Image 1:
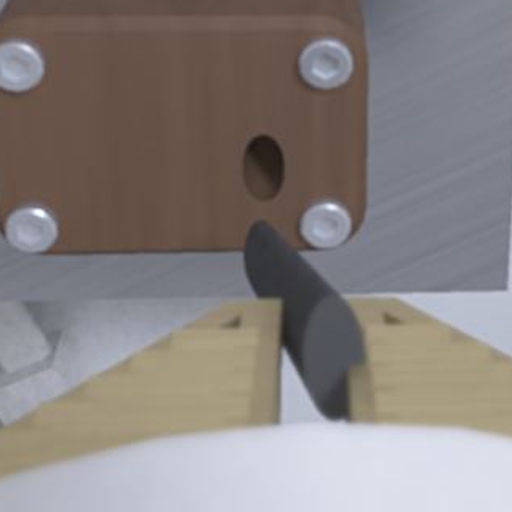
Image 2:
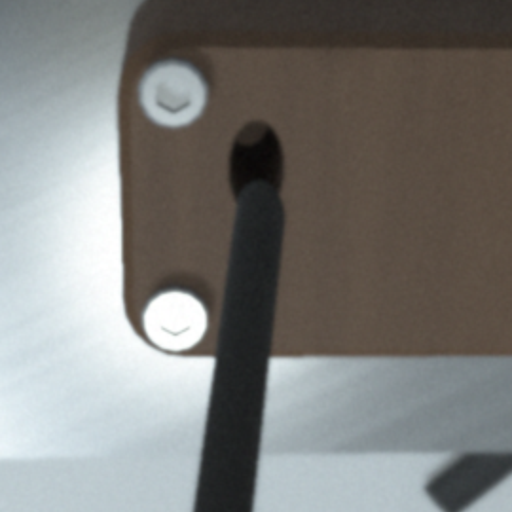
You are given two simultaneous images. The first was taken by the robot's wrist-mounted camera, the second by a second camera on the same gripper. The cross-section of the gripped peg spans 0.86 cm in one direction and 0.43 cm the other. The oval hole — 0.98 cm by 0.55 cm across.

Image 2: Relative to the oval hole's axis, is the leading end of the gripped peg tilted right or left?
right

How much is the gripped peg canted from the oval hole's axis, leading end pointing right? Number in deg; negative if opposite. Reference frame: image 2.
10

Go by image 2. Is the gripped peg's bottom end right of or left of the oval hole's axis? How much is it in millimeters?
0 mm

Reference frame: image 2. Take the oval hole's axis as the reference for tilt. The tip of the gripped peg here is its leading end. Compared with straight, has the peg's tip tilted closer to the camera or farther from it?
Closer to the camera.

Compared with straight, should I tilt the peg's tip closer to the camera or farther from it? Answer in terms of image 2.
Farther from the camera.

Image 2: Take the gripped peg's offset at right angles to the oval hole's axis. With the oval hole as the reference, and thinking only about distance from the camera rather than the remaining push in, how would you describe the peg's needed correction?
Further from the camera

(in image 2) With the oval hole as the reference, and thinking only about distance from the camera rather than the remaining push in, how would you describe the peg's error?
Closer to the camera than the target

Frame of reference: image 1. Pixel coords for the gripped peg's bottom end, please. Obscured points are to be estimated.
[262, 257]

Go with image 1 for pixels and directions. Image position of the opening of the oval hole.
[263, 168]

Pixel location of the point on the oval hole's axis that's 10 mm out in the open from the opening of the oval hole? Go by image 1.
[260, 207]

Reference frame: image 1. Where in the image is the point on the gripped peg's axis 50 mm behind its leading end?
[315, 331]

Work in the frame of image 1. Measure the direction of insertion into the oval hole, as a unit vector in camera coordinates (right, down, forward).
[-0.07, -0.35, 0.93]

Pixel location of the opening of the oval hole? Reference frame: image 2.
[256, 168]

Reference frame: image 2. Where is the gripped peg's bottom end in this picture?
[260, 217]

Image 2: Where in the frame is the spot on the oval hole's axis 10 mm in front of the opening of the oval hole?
[260, 200]

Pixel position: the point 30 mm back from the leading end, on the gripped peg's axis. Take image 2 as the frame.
[224, 501]

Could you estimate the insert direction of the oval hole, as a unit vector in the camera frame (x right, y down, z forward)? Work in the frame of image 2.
[-0.07, -0.35, 0.93]

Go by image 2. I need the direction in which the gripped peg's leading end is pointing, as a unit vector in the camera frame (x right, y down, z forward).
[0.07, -0.71, 0.70]

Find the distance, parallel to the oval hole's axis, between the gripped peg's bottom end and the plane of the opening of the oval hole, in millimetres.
19 mm

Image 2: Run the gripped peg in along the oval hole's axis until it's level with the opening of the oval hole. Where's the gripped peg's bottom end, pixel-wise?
[252, 155]

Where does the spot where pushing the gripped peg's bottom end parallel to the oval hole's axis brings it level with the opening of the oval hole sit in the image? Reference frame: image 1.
[267, 177]

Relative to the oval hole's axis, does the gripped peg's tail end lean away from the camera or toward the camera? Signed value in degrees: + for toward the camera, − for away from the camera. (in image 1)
26
